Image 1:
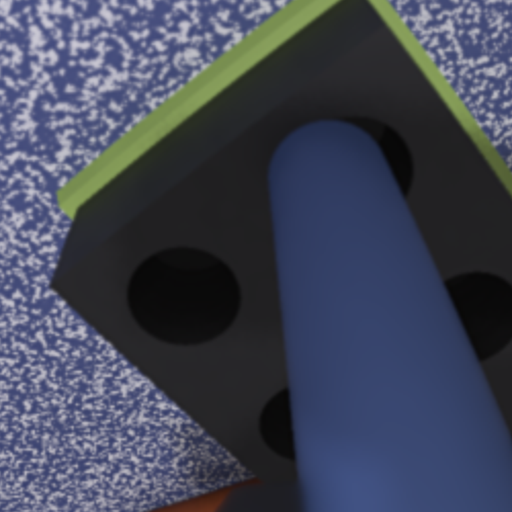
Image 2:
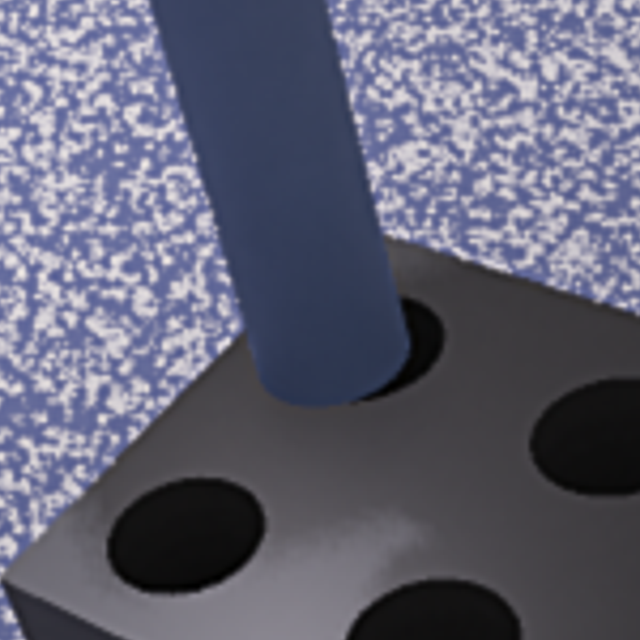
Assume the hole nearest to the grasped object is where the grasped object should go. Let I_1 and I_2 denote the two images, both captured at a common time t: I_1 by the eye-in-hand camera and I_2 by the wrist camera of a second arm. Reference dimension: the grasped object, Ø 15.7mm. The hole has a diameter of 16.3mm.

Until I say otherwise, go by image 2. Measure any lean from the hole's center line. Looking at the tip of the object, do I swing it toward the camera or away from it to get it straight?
Away
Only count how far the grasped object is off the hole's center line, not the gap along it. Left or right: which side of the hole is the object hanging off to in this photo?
left
